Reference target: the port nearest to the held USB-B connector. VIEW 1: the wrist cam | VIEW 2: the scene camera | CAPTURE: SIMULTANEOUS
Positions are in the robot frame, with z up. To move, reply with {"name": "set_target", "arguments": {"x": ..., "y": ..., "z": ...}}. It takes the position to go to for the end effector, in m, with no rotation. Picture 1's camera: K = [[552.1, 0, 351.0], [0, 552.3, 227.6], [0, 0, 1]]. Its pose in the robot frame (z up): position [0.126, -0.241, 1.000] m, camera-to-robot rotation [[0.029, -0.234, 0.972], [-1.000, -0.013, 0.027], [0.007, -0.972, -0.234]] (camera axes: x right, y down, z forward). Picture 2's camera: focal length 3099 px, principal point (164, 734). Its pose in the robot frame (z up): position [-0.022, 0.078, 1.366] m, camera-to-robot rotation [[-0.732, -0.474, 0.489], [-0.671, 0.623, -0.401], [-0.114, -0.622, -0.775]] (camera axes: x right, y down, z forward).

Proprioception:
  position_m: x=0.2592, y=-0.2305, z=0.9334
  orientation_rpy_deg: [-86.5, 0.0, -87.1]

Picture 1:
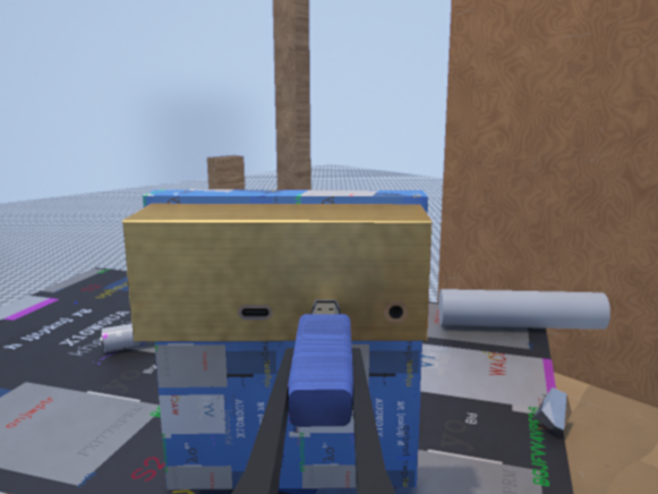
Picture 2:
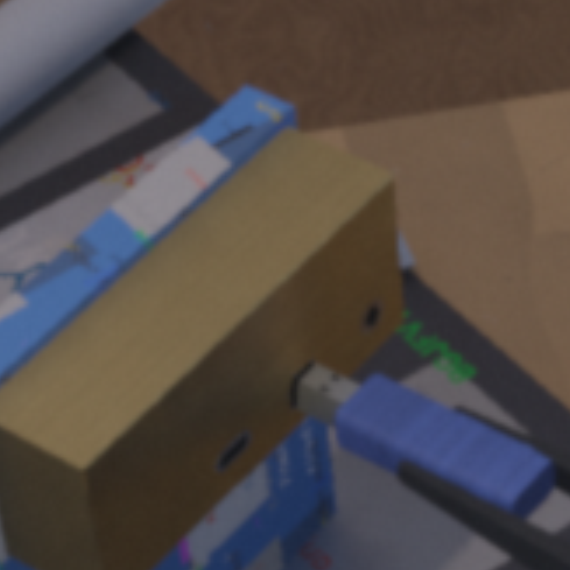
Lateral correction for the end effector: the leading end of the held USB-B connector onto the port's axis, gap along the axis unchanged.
{"name": "set_target", "arguments": {"x": 0.2592, "y": -0.2305, "z": 0.9334}}
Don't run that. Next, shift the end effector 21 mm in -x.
{"name": "set_target", "arguments": {"x": 0.2382, "y": -0.2305, "z": 0.9334}}
